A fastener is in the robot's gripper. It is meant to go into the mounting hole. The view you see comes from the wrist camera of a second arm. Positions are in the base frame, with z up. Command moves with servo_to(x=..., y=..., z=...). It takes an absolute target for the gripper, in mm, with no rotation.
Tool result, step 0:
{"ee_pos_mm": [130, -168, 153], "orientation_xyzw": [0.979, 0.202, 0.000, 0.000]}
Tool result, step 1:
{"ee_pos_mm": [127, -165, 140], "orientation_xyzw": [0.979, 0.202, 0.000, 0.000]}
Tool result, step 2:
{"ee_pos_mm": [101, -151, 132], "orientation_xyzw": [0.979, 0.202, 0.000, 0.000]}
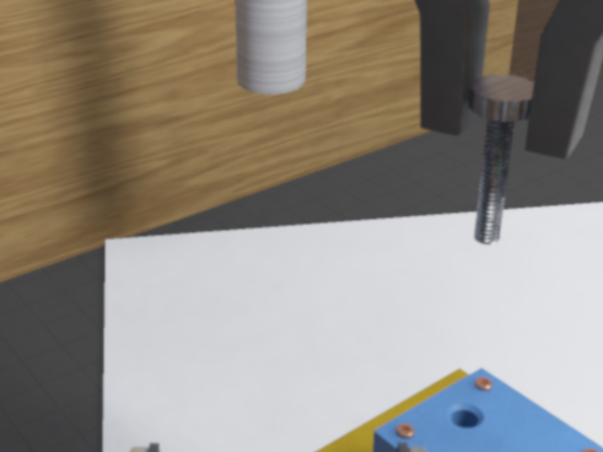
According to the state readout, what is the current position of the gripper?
[101, -151, 132]
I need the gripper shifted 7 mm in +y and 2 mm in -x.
servo_to(x=99, y=-144, z=132)
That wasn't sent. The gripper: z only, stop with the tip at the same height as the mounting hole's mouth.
servo_to(x=101, y=-151, z=79)
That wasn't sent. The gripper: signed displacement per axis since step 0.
[-29, 17, -21]
